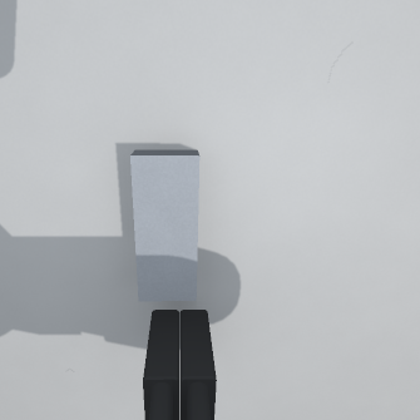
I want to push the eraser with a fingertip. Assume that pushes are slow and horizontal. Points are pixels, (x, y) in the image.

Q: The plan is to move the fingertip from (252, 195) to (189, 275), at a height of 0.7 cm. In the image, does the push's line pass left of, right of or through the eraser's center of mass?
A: Right of it

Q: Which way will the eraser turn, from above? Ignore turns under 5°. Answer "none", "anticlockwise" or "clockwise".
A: clockwise
